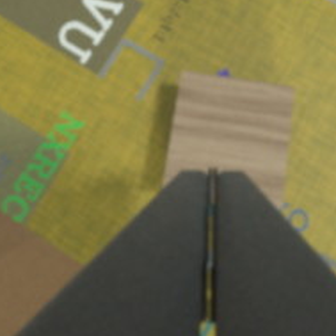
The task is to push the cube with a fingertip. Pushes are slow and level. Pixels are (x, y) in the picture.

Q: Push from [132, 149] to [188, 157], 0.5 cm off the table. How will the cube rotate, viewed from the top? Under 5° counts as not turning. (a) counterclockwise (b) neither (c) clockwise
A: a
